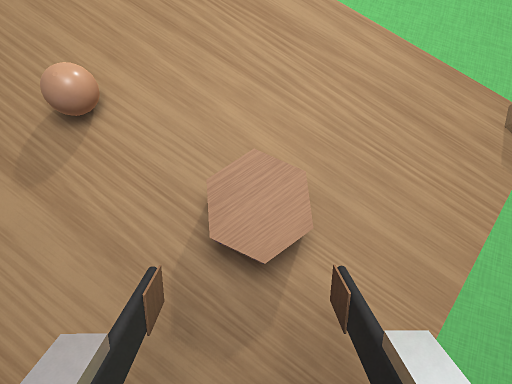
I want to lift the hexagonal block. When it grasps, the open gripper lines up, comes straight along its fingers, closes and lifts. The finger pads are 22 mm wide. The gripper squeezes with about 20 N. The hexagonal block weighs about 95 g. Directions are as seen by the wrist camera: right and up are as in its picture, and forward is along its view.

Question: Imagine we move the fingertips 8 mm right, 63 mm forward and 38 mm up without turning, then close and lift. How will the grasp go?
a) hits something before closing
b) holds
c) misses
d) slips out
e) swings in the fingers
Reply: b
